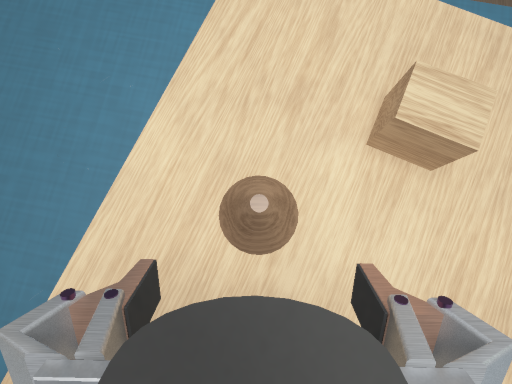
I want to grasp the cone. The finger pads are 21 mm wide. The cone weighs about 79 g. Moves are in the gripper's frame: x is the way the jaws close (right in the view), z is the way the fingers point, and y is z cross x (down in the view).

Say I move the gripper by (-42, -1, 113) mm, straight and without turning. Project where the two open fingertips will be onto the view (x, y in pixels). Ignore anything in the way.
(154, 191) and (259, 193)

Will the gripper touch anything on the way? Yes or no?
Yes

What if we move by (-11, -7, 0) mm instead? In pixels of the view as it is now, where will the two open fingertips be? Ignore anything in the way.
(131, 265) and (329, 269)

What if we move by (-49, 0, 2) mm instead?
(53, 274) and (244, 277)

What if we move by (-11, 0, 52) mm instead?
(168, 227) and (308, 229)

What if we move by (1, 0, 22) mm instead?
(174, 253) and (341, 256)
